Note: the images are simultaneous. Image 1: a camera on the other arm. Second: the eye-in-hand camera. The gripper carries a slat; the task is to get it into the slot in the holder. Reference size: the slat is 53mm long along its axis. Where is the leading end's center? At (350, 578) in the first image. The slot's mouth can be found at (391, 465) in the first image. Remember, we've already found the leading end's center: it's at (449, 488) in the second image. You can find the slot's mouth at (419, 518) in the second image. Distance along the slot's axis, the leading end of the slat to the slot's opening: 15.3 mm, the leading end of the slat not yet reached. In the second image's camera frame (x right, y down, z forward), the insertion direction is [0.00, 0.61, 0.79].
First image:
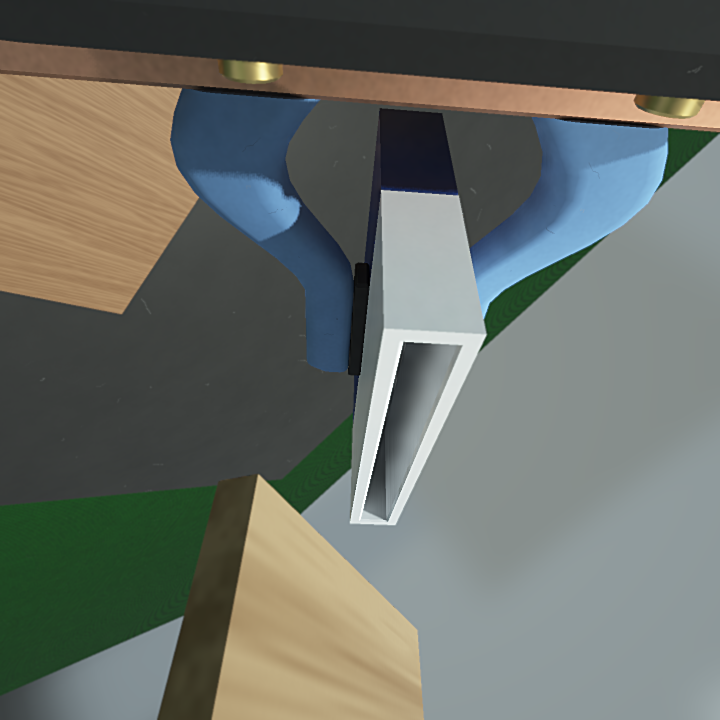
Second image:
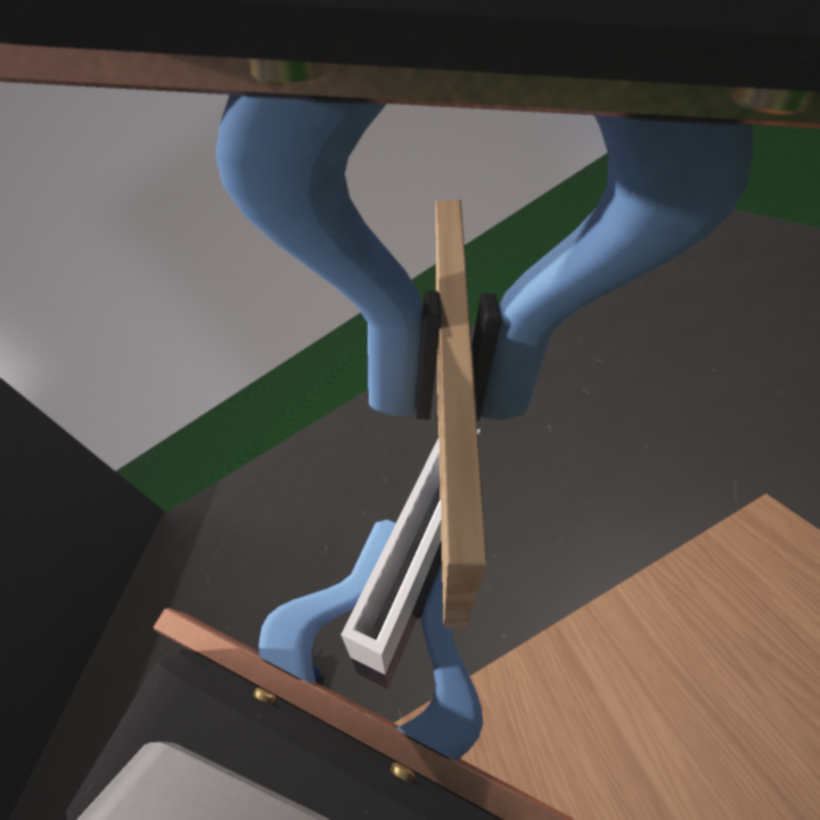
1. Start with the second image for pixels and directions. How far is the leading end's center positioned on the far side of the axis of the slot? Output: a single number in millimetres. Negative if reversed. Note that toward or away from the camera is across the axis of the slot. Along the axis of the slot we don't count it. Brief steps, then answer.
The second image: leading end at (449, 488), slot at (419, 518)
The first image: leading end at (350, 578), slot at (391, 465)
Let g be the gap along the axis, d the offset away from the second image's camera, and s the offset to the right in the second image
s ≈ 6.3 mm
In the second image it looks 7.1 mm out along the axis: 0.43 g + 0.9 d - 0.05 s = 7.1
In the first image it looks 14.9 mm out along the axis: 0.92 g + 0.38 d + 0.06 s = 14.9
Solving: g = 15.4 mm, d = 0.9 mm
Final answer: +0.9

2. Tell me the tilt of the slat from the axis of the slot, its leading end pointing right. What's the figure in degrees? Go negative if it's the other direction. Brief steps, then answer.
Leading end at (449, 488)
50 mm back along its center line: (455, 354)
If it were straight, that would be at (471, 321)
The difference has a component of 14.4 px left
At about 7.03 px/mm, that's 14.4 / 7.03 = 2.0 mm
Its rear end leans asin(2.0 / 50) = 2° that way, so its leading end points right
Final answer: +2

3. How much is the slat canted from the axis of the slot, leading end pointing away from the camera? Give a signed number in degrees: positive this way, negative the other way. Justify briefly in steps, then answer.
Leading end at (449, 488)
50 mm back along its center line: (455, 354)
If it were straight, that would be at (471, 321)
The difference has a component of 32.6 px towards the camera
At about 4.88 px/mm, that's 32.6 / 4.88 = 6.7 mm
Its rear end leans asin(6.7 / 50) = 8° that way, so its leading end points away from the camera
Final answer: +8

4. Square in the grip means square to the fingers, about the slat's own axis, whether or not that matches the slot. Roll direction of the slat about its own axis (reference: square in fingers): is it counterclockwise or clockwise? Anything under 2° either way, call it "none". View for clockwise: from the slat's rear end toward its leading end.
none

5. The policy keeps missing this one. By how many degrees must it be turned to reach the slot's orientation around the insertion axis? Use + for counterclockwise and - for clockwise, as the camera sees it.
-23°

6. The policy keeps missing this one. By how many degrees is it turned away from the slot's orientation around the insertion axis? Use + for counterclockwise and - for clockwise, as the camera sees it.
23°
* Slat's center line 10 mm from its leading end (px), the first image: (348, 666)
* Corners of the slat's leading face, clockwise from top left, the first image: (218, 479), (258, 472), (417, 628), (395, 630)
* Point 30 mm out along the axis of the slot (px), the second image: (422, 453)
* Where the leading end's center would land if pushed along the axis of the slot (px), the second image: (445, 517)
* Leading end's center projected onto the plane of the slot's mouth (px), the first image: (353, 470)
